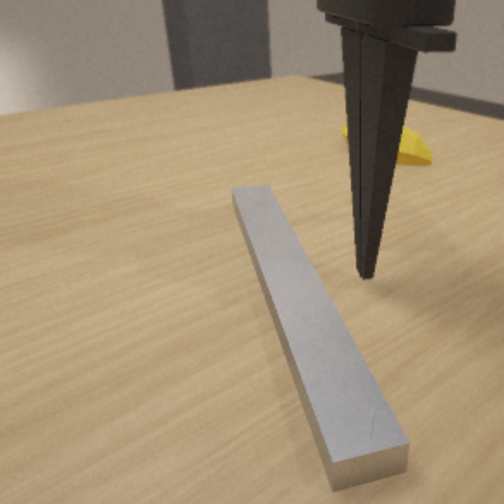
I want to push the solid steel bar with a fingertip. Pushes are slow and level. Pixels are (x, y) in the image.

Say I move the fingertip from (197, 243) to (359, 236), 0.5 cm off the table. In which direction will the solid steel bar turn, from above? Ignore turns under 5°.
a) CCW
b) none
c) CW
c
